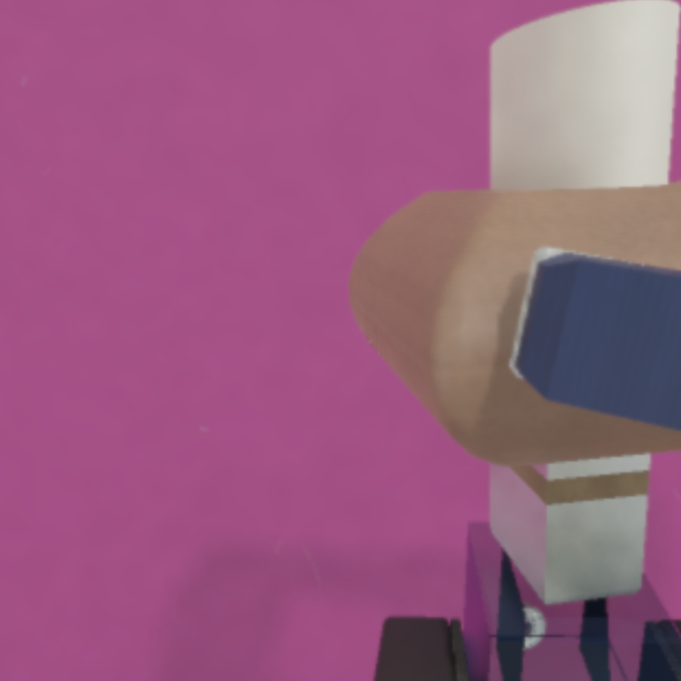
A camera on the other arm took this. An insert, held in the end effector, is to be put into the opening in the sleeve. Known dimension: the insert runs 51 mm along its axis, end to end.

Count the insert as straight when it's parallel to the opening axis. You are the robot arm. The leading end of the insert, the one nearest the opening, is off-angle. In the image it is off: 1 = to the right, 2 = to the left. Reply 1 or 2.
1
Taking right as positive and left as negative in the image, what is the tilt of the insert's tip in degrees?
3°
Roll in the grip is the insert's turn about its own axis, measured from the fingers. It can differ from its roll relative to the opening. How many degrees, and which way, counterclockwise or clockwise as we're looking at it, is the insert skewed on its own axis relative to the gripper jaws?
10 degrees counterclockwise
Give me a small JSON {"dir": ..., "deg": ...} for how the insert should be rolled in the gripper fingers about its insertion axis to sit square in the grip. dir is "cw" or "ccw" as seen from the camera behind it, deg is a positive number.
{"dir": "cw", "deg": 10}
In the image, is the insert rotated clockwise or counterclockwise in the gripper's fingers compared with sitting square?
counterclockwise
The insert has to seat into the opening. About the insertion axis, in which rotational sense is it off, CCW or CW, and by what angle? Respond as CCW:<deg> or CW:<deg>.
CCW:10
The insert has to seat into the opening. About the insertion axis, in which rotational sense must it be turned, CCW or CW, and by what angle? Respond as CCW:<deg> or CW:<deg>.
CW:10
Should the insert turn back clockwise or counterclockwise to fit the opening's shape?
clockwise
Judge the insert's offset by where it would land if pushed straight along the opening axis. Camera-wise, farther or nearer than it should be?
Nearer
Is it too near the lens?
Yes
